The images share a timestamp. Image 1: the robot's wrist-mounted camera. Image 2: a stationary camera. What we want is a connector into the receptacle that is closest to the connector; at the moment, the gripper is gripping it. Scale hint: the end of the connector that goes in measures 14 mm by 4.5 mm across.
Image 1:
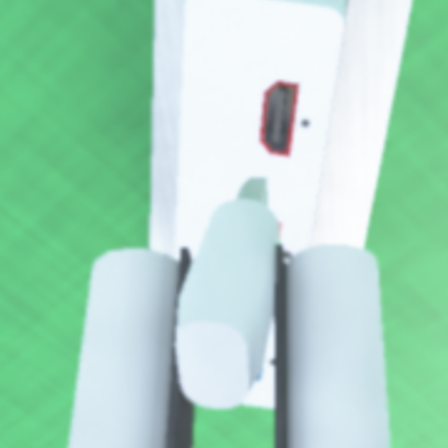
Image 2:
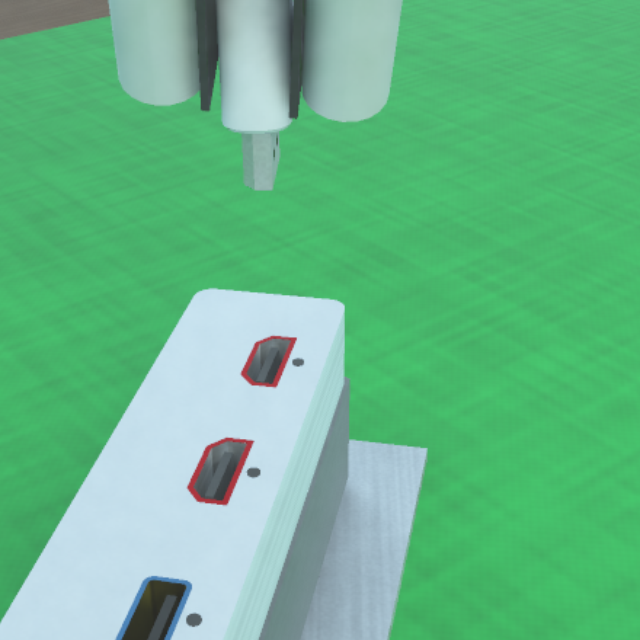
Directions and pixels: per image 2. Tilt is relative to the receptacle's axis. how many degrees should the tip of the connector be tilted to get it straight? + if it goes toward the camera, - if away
-2°
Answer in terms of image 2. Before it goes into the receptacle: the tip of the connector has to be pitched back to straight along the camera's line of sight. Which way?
Away from the lens
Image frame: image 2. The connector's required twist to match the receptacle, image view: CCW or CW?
CW
